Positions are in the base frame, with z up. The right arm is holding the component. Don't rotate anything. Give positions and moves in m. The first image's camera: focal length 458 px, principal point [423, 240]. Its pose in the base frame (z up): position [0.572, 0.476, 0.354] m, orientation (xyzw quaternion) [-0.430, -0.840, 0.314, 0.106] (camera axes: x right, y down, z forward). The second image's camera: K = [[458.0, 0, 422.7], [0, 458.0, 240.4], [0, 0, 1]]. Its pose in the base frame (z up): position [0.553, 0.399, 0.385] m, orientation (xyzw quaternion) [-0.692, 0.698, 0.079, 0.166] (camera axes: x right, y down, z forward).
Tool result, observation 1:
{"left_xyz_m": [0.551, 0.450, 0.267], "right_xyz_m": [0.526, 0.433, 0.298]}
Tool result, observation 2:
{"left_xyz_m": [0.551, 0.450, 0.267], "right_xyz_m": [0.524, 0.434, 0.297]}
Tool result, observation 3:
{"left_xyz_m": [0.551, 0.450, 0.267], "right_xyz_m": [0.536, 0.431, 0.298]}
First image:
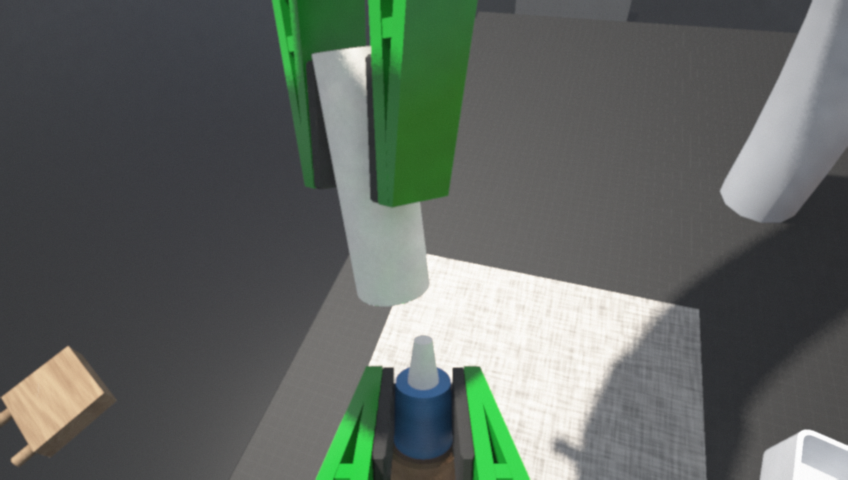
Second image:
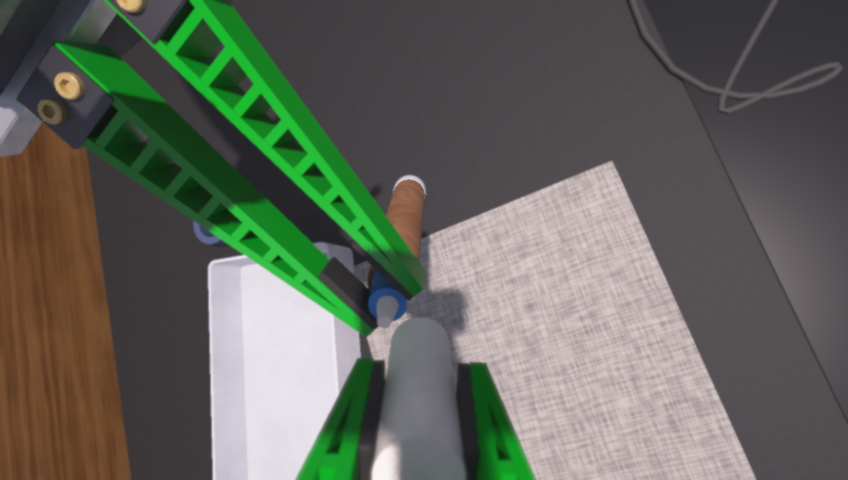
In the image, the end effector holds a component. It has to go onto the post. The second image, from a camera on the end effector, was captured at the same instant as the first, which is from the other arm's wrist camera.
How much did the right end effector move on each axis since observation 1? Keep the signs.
[0.010, -0.002, 0.000]
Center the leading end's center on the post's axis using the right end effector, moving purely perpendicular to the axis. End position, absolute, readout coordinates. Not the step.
[0.537, 0.439, 0.302]
